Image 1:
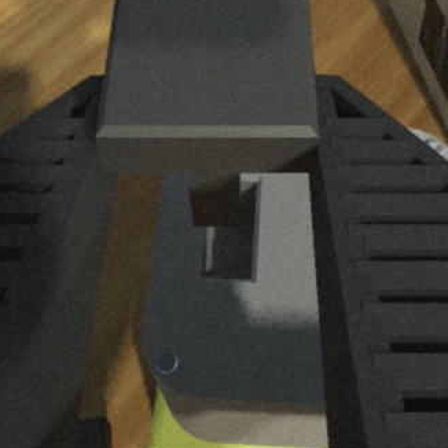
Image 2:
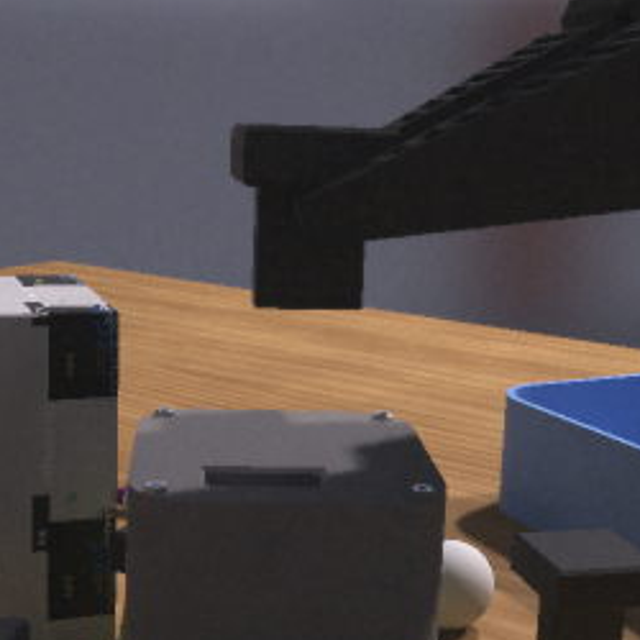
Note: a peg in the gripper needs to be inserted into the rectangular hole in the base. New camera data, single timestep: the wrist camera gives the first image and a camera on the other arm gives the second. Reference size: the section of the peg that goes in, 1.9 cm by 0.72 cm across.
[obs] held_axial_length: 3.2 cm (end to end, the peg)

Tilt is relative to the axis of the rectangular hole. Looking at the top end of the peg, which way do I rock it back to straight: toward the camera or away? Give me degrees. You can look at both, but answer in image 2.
Toward the camera, 2°
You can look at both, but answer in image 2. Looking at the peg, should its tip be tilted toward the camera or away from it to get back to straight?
away
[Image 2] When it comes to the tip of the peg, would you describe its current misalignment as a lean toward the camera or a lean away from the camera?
Toward
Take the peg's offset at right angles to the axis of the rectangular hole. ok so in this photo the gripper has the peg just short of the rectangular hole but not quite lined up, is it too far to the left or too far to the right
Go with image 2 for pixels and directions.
too far to the right
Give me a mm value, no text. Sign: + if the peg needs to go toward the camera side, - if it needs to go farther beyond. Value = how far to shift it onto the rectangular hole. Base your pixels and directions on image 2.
0.9
